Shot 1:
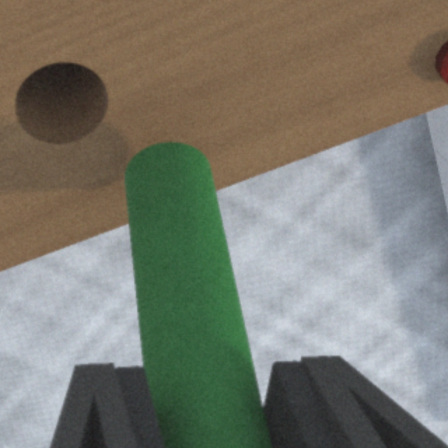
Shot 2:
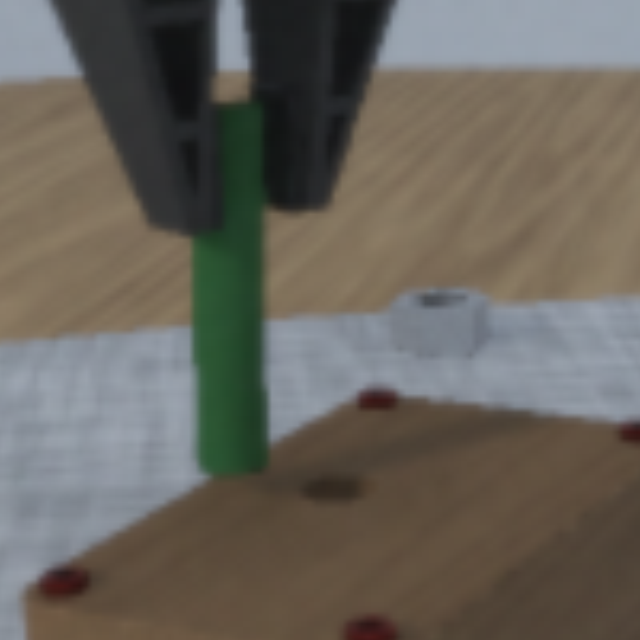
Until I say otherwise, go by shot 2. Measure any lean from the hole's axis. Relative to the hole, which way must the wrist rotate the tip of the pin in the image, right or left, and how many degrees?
Right, 2 degrees

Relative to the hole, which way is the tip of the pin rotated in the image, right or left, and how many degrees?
Left, 2 degrees

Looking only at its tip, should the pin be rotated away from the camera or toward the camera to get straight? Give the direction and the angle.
Away from the camera, 7°

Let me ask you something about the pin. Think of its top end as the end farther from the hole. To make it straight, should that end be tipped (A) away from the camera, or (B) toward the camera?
B

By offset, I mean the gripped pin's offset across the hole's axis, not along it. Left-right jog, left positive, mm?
-13.0 mm

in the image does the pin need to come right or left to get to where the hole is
right
